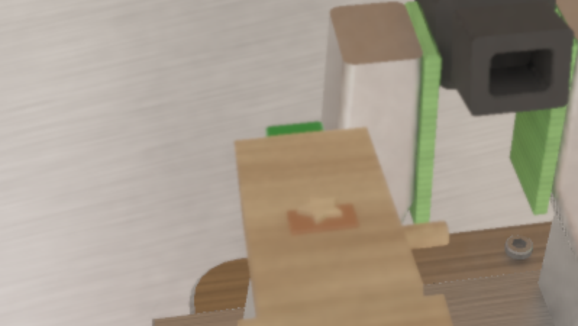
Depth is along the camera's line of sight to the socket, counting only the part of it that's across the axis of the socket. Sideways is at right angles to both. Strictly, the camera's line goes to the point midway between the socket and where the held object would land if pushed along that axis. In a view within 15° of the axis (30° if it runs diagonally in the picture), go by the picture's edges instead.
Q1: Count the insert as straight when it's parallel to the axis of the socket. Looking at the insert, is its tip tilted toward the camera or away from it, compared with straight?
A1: toward
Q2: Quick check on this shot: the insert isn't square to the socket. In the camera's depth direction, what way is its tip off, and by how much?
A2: Toward the camera, 3°
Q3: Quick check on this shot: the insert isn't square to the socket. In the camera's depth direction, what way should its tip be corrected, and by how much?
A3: Away from the camera, 3°
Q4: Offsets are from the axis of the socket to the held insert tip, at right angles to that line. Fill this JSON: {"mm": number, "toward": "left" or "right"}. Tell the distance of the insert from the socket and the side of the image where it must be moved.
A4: {"mm": 25.2, "toward": "right"}
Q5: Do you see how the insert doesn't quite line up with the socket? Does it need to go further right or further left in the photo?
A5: It needs to go further right.
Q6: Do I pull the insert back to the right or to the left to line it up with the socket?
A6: right
